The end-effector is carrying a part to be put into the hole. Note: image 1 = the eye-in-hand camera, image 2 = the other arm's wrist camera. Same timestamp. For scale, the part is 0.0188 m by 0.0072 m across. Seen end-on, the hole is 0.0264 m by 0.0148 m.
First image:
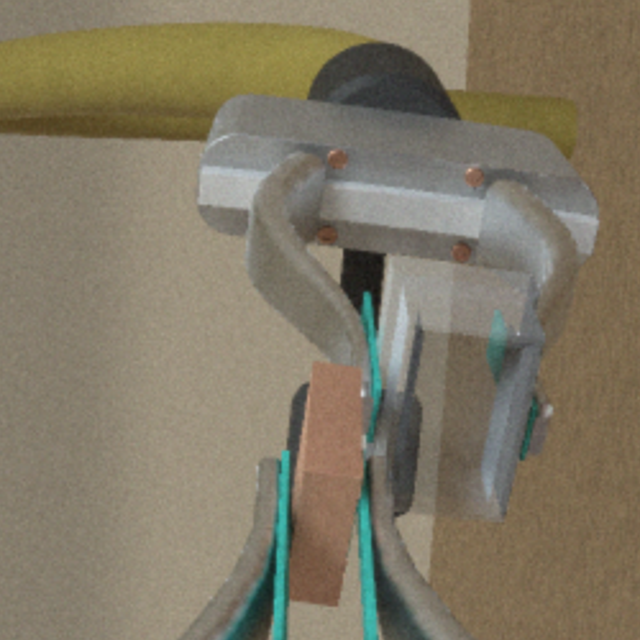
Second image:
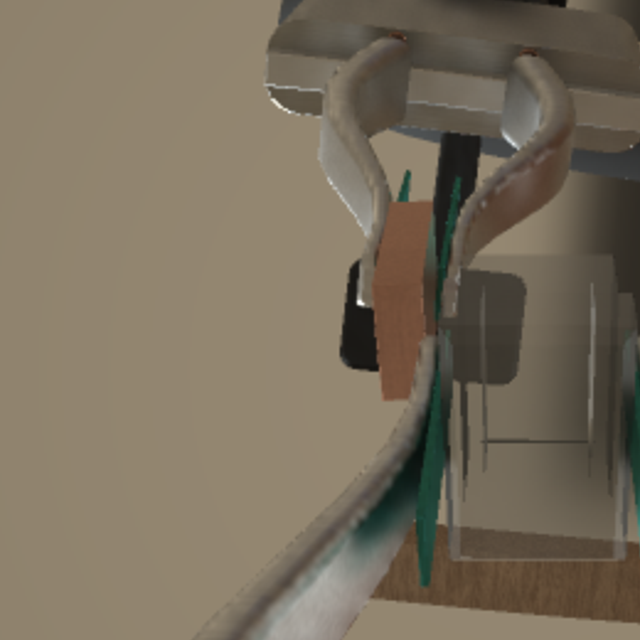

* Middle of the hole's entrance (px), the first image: (459, 426)
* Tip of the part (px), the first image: (328, 422)
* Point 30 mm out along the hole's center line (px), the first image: (482, 529)
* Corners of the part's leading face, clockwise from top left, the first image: (313, 360), (362, 367), (342, 481), (295, 474)
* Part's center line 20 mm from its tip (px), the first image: (324, 485)
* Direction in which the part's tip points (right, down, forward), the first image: [0.06, -0.49, 0.87]
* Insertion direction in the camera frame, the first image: [0.02, -0.50, 0.86]
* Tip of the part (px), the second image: (401, 344)
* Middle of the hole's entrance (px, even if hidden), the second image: (537, 356)
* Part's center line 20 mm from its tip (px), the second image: (409, 287)
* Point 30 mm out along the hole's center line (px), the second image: (538, 269)
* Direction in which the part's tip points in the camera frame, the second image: [0.04, 0.47, -0.88]
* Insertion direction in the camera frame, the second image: [0.00, 0.49, -0.87]
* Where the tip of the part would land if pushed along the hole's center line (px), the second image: (399, 351)
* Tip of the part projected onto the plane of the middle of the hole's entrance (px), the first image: (328, 415)

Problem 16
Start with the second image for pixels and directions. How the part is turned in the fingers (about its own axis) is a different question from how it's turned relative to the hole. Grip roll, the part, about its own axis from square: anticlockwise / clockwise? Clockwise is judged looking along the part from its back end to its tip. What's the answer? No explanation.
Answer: Clockwise

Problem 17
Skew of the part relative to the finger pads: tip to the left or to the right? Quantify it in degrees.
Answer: 2° right

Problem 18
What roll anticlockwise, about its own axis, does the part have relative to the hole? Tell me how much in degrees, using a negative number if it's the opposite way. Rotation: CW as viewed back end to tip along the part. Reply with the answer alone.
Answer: -1

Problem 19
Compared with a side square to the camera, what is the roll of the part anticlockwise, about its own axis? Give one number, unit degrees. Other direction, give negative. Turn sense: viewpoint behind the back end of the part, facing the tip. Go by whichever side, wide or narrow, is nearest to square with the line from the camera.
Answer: -12

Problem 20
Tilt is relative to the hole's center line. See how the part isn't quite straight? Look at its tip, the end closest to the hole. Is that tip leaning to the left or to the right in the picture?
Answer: Right

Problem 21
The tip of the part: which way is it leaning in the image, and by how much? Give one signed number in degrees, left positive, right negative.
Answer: -2°

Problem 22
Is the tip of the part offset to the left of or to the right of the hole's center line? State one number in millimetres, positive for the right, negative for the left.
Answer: -19.7

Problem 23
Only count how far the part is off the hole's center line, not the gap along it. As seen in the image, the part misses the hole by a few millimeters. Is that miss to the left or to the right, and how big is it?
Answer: To the left, 19.7 mm

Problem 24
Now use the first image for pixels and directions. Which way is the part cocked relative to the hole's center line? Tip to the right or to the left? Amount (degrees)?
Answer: 2° right

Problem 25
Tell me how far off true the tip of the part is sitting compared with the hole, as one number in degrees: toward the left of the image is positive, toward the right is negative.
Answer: -2°

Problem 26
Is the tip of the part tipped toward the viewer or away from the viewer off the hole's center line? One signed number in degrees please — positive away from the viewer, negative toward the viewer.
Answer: 1
